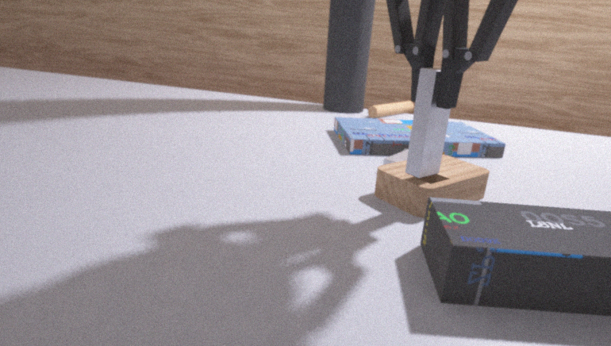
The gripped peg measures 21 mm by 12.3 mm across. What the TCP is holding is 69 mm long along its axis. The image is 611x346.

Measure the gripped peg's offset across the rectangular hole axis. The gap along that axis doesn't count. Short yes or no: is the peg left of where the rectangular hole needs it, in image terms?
Yes
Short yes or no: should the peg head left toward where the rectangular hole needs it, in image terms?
No
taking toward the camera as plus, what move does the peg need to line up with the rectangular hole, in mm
-5.1 mm
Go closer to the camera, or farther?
Farther.
